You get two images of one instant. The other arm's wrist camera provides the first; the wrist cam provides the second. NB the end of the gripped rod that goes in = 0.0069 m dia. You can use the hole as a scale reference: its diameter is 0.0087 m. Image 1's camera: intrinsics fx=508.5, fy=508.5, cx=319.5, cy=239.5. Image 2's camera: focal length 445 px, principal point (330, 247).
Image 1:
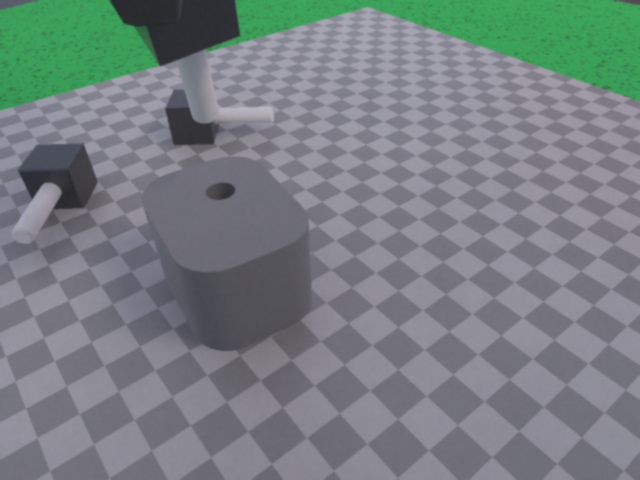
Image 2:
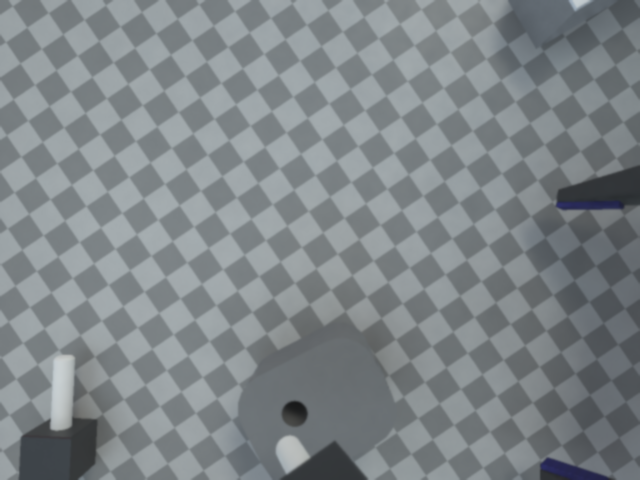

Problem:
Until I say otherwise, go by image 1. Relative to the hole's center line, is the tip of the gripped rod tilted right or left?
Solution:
right
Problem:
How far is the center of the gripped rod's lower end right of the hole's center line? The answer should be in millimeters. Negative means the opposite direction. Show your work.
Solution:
Tip at (206, 115), hole at (220, 191)
Gap along the axis ≈ 24.1 mm
Pushed straight in, it lands at (219, 191)
Its miss has a component of 0.7 px left
Scale that way ≈ 3.5 px/mm
Offset = 0.7 / 3.5 = 0.2 mm
Final answer: -0.2
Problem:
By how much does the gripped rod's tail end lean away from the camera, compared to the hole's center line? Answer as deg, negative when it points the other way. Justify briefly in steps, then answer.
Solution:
If it were straight, the gripped rod would be seen about 64° from end-on
It's seen about 44° from end-on
Its tail end leans 64 - 44 = 20° towards the camera, so its tip points away from the camera
Final answer: -20
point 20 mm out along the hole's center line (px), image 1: (209, 129)
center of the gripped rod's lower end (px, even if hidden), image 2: (287, 447)
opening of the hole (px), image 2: (294, 413)
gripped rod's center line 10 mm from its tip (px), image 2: (297, 463)
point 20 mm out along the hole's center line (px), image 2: (289, 440)
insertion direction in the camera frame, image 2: [0.00, 0.00, 1.00]
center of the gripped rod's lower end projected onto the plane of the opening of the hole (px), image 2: (294, 414)
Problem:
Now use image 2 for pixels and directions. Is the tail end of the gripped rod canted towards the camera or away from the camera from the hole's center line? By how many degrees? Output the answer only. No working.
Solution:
5 deg towards
